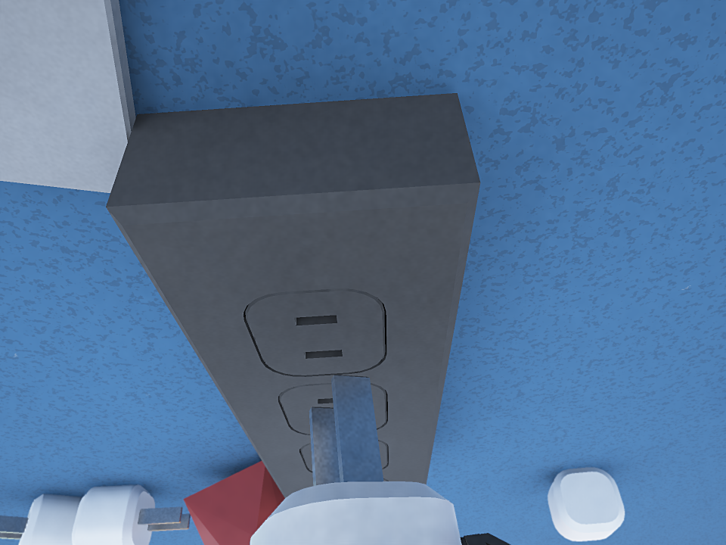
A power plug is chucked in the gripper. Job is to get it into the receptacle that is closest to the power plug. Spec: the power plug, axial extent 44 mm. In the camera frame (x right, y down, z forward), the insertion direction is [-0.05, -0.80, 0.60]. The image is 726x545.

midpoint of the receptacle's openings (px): (319, 338)
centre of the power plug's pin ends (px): (337, 393)
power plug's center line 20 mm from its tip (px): (349, 515)
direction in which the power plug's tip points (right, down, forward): [-0.12, -0.79, 0.60]
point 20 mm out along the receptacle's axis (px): (319, 443)
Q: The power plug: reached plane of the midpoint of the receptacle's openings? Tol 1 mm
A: no
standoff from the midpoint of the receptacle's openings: 11.6 mm
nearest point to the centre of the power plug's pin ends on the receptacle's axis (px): (319, 395)
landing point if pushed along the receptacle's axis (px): (336, 335)
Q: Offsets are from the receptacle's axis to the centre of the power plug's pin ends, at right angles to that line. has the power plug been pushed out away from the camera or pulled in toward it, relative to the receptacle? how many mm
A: pulled in toward the camera, 0.9 mm
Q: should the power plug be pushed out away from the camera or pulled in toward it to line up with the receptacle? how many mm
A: pushed out away from the camera, 0.9 mm
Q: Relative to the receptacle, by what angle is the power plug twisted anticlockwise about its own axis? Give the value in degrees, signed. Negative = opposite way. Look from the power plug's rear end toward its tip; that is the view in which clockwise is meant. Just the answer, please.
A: -24
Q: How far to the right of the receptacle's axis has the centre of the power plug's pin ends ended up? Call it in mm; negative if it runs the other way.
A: 3.2
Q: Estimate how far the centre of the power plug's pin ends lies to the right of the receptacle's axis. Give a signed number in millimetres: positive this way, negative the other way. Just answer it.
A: 3.2
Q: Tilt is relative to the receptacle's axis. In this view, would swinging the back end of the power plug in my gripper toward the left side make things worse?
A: No
